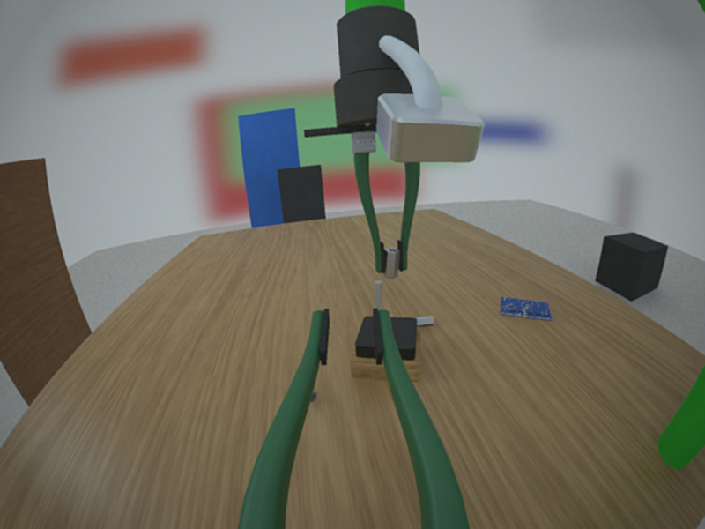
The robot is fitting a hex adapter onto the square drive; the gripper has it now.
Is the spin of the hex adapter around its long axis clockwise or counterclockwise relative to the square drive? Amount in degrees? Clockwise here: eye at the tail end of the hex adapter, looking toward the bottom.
Hard to tell from this view: probably between 12° clockwise and 22° counterclockwise. A closer look or another angle would help.
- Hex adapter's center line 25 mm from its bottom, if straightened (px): [389, 250]
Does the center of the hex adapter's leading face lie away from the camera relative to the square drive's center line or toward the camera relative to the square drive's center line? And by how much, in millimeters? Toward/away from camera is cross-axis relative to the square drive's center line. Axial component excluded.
Hard to tell from this view: somewhere between 7.0 mm toward and 3.0 mm away. I'd look again from closer, or from another side.
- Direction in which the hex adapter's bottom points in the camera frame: [-0.03, 0.92, 0.39]
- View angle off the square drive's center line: 65°
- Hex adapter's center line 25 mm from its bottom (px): [392, 250]
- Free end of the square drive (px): [378, 282]
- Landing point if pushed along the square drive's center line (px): [390, 283]
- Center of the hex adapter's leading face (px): [390, 275]
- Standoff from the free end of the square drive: 7.3 mm
